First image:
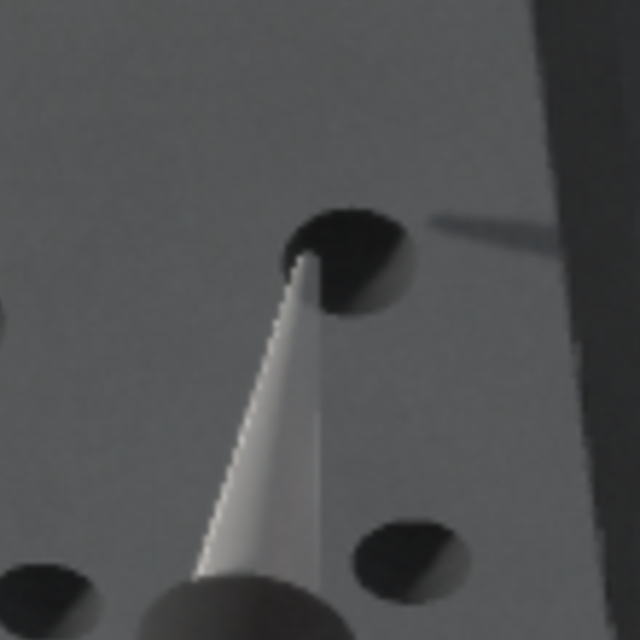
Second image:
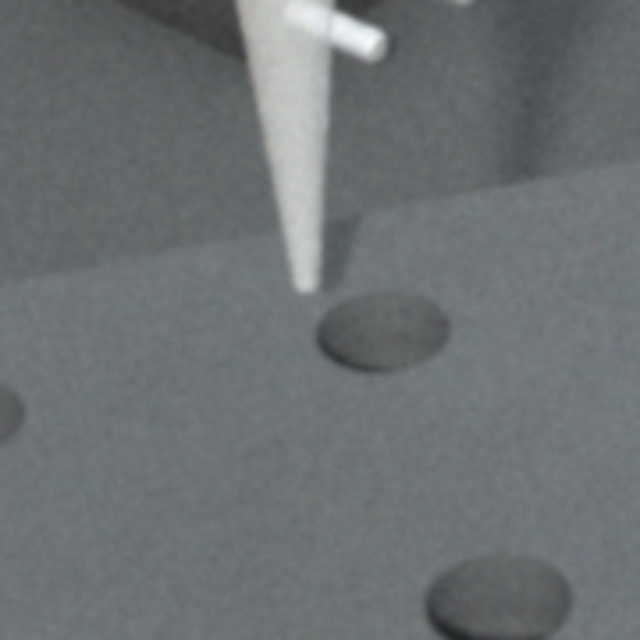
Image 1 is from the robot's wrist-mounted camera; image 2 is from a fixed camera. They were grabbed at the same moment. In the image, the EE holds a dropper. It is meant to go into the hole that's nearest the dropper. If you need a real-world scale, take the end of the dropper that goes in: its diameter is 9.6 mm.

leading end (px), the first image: (309, 262)
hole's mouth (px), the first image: (350, 263)
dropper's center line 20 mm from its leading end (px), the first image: (283, 427)
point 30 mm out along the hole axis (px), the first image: (350, 509)
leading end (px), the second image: (306, 284)
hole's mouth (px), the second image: (383, 331)
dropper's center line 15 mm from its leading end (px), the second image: (296, 144)
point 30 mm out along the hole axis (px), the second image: (367, 35)
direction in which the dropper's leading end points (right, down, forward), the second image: [-0.03, 0.83, 0.56]
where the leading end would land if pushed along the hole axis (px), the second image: (311, 363)
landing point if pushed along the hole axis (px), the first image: (310, 202)
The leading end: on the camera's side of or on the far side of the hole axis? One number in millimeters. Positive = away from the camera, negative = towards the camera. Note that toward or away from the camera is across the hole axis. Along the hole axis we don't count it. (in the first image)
-6
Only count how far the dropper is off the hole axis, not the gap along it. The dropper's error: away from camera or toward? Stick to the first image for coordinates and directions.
Toward the camera.
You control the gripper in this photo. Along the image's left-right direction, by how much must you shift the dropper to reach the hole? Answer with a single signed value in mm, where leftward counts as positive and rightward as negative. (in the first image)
-3 mm
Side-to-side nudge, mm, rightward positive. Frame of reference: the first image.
3 mm
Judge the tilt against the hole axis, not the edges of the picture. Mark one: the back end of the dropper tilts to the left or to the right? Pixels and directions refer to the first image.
left
